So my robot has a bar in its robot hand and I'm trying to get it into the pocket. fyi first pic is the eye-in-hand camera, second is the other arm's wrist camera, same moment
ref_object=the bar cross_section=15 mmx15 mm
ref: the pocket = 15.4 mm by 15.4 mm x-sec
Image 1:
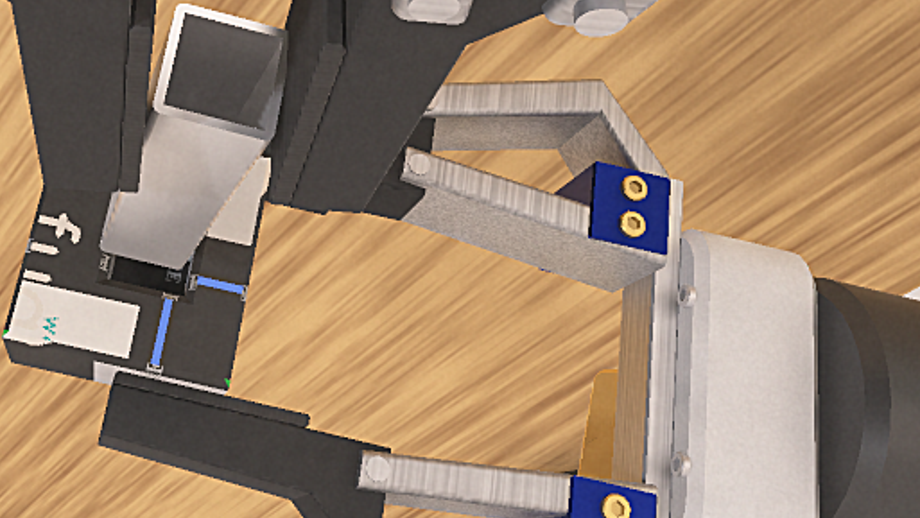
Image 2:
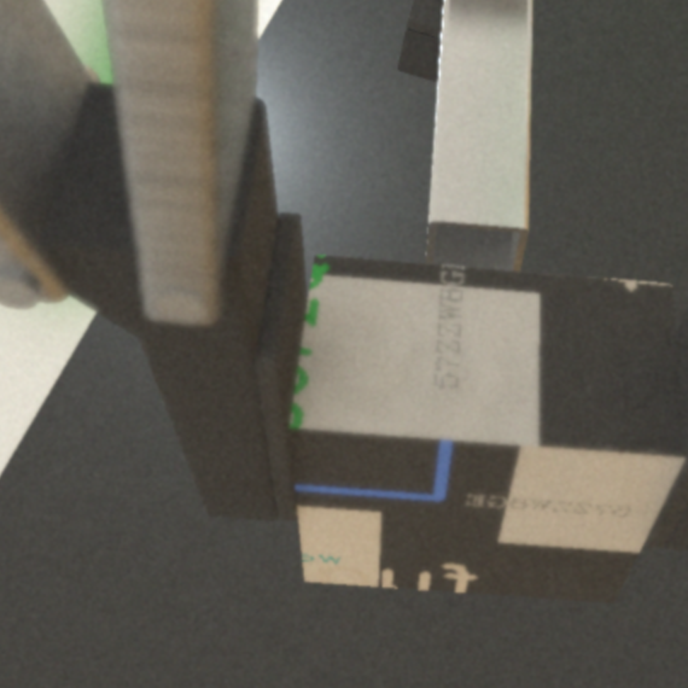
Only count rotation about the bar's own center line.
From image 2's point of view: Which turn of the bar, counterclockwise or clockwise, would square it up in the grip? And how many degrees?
8.1° clockwise

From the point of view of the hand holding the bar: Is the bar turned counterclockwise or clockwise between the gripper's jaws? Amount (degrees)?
8.1° clockwise
